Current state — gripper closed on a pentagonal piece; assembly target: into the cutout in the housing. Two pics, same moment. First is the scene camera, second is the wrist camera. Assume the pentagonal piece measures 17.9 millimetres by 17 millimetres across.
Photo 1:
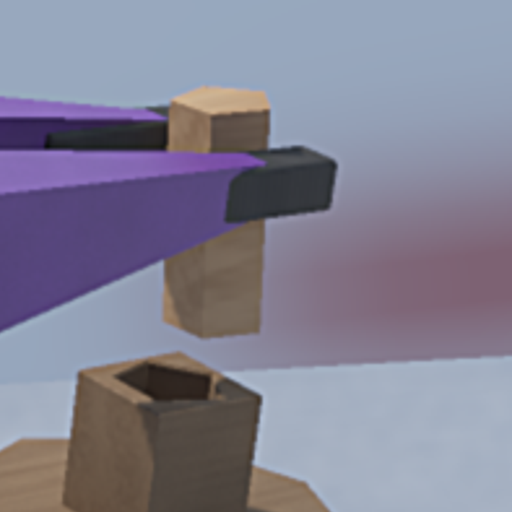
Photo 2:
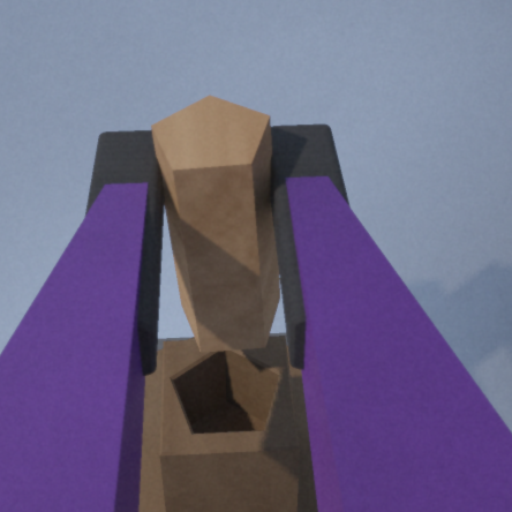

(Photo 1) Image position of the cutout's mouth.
(170, 381)

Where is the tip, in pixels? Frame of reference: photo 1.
(214, 322)

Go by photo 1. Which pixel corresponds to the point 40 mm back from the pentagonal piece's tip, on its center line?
(223, 108)

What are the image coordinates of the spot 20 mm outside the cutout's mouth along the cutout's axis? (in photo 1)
(183, 277)

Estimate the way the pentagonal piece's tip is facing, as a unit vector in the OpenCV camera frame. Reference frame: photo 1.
[0.01, 0.94, 0.34]

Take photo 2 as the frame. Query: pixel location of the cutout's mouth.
(226, 390)

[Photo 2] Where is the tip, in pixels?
(231, 314)

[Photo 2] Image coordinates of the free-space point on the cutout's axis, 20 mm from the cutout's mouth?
(224, 310)

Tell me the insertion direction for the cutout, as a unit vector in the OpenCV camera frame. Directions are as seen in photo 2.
[0.02, 0.83, 0.55]

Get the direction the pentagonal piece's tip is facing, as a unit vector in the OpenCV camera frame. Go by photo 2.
[0.08, 0.79, 0.61]

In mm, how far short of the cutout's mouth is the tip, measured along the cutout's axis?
11 mm

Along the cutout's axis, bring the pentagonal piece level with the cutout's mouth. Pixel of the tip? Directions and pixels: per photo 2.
(232, 355)

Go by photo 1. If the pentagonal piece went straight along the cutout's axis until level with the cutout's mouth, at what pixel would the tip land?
(206, 378)

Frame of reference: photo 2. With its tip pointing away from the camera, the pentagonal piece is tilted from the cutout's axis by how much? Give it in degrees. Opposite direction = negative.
3.8

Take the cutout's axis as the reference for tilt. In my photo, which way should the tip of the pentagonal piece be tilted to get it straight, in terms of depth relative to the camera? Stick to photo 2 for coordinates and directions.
Toward the camera

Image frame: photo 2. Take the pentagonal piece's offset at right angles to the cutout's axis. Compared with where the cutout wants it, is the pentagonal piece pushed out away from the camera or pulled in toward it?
Pushed out

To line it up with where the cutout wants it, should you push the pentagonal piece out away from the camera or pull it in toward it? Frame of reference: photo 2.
Pull in

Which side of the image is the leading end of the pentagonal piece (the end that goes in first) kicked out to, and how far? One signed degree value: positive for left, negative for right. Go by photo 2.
-3.3°

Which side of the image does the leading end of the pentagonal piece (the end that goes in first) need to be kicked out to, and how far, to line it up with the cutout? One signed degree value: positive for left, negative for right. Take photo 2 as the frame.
3.3°

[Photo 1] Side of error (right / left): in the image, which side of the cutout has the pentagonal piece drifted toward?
Right

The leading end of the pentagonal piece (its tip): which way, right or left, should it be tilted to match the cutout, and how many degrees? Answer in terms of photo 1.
Left, 5.0°

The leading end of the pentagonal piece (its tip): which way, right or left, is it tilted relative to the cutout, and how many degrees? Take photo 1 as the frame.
Right, 5.0°

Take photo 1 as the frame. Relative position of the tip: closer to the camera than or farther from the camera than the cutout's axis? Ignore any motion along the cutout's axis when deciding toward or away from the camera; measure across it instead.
farther
